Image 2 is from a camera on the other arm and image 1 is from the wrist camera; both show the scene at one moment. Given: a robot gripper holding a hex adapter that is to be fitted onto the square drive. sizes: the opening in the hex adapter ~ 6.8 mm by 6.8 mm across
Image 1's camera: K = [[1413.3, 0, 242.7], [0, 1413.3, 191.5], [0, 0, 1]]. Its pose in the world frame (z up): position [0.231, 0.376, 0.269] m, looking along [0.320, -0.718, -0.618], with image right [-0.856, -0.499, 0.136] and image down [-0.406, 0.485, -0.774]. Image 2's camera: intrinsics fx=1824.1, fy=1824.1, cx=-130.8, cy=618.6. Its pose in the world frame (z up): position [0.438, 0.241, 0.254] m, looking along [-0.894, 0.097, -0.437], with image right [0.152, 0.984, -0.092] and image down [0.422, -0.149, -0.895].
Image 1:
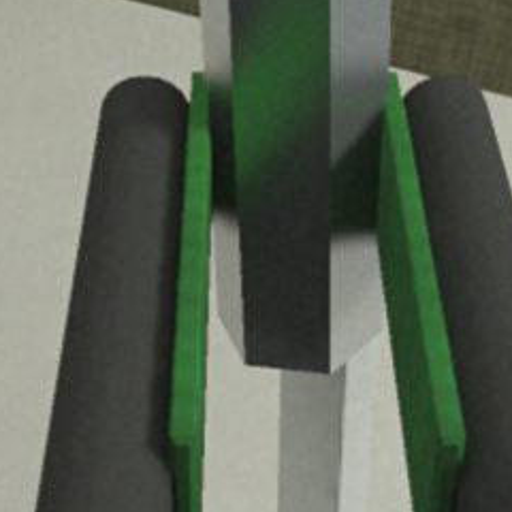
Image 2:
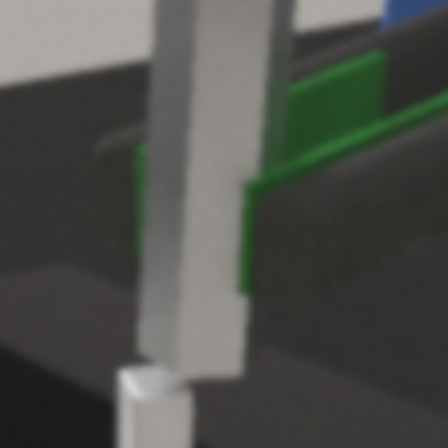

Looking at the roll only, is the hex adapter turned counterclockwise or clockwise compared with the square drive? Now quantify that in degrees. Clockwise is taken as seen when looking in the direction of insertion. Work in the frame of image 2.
Counterclockwise, 19°

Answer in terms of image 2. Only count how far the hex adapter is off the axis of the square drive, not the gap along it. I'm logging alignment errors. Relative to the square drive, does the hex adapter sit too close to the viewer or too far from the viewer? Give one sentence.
It sits too far from the viewer.

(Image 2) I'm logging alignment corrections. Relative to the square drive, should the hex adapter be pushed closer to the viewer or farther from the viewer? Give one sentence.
It should be pushed closer to the viewer.

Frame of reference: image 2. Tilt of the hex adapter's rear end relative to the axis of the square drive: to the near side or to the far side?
Near side
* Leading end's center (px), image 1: (299, 325)
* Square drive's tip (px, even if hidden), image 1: (330, 321)
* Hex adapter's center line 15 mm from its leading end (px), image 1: (296, 168)
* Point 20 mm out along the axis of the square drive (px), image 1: (339, 115)
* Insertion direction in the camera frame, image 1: [0.00, 0.83, 0.56]
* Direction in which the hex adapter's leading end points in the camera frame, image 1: [0.03, 0.83, 0.56]
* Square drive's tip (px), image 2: (156, 378)
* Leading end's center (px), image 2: (201, 351)
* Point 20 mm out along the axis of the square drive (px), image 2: (161, 199)
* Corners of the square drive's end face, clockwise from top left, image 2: (124, 370), (173, 363), (189, 386), (139, 393)
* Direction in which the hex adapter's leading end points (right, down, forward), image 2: [0.05, 0.80, 0.60]
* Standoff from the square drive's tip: 3 mm
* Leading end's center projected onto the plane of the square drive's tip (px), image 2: (200, 374)
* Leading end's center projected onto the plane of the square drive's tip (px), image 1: (298, 351)

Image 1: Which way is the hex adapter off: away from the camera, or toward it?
toward

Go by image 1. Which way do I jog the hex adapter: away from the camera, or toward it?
away
